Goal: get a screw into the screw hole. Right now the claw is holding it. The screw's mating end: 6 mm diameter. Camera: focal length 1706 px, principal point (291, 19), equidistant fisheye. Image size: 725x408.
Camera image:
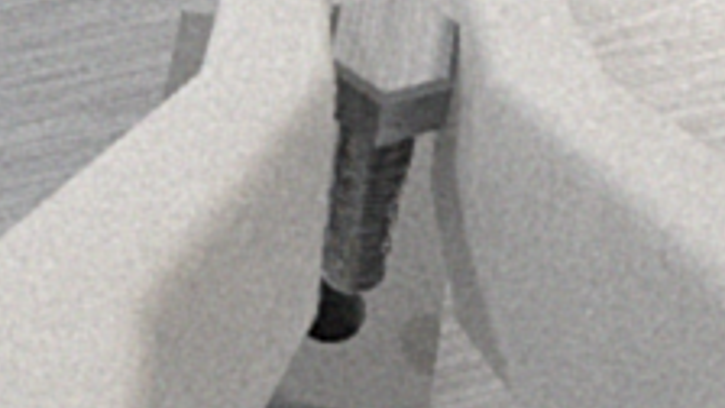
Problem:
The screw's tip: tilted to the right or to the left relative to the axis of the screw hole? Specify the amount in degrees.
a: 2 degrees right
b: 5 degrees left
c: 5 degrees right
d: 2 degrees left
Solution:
a
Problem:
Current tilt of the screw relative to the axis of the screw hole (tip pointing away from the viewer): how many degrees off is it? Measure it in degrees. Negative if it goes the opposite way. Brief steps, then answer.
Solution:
Tip at (353, 264)
30 mm back along its center line: (392, 44)
If it were straight, that would be at (396, 97)
The difference has a component of 52.6 px away from the viewer
At about 12.55 px/mm, that's 52.6 / 12.55 = 4.2 mm
Its tail end leans asin(4.2 / 30) = 8° that way, so its tip points toward the viewer
Answer: -8
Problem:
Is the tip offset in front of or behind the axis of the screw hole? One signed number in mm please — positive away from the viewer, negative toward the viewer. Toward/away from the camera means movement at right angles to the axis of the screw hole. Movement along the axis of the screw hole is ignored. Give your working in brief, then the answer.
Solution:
Tip at (353, 264), screw hole at (329, 309)
Gap along the axis ≈ 8.6 mm
Pushed straight in, it lands at (343, 301)
Its miss has a component of 10.6 px away from the viewer
Scale that way ≈ 10.46 px/mm
Offset = 10.6 / 10.46 = 1.0 mm
Answer: +1.0
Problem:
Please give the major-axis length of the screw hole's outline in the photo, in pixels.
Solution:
73 px
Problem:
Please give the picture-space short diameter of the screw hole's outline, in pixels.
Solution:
67 px
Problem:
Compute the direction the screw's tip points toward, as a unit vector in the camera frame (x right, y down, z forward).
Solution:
[-0.06, 0.63, 0.78]
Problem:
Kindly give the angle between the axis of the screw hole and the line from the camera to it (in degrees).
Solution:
22 degrees
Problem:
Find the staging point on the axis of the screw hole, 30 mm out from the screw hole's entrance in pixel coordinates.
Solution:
(365, 161)
